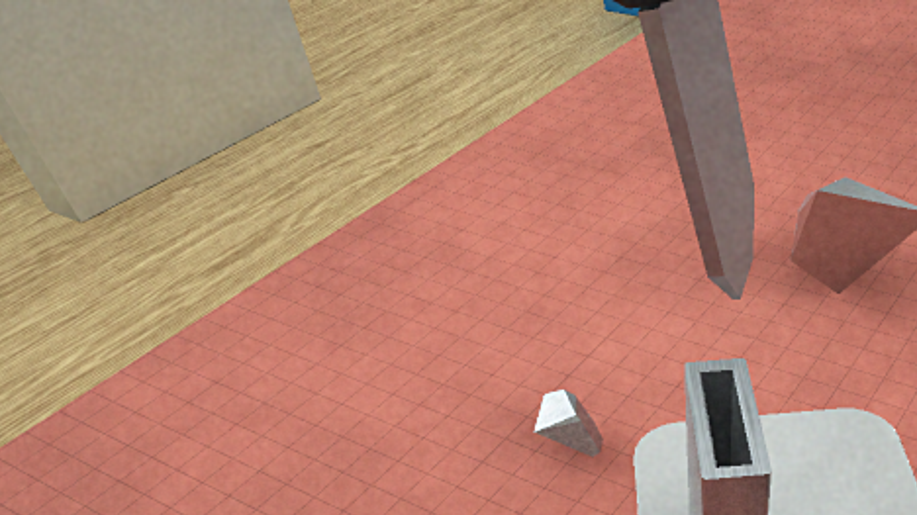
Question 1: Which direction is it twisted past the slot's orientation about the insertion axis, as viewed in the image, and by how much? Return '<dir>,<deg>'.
clockwise,20
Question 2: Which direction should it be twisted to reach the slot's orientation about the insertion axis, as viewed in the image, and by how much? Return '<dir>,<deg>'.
counterclockwise,20
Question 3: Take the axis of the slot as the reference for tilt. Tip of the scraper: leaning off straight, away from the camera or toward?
Away
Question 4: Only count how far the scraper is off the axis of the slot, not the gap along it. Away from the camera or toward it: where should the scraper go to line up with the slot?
Away from it
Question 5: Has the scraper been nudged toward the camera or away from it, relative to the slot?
Toward it
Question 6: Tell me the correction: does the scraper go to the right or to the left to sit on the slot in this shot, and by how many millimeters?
To the left, 2 millimeters
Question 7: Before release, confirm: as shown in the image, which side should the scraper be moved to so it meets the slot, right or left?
Left
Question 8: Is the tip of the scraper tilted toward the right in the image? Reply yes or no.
yes
